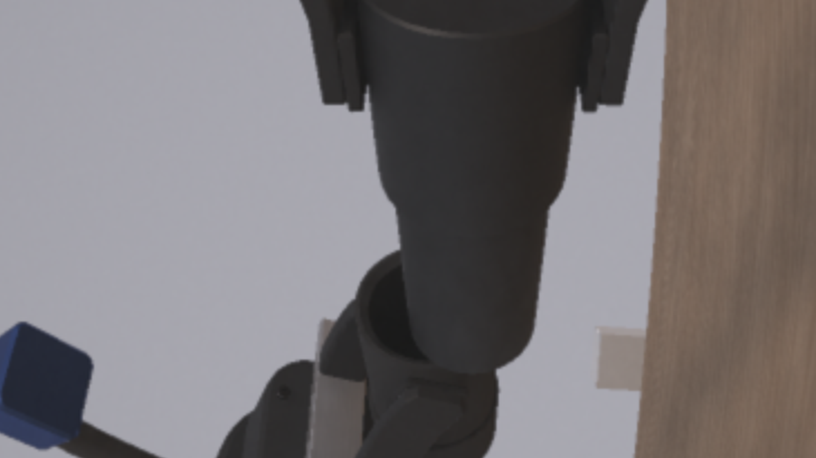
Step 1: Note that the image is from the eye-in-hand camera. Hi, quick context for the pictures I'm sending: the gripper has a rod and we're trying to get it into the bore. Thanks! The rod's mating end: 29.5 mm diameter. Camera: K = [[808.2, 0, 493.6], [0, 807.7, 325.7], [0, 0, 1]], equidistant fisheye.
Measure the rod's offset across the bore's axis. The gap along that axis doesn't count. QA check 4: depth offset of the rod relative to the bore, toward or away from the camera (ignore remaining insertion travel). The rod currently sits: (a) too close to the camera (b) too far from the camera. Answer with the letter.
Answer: a

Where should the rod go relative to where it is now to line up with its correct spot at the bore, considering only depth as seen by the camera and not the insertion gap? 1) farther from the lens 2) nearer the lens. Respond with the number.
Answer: 1

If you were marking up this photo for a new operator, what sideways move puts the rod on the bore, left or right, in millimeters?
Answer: Left, 10.7 mm

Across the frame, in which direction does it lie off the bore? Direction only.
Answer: right
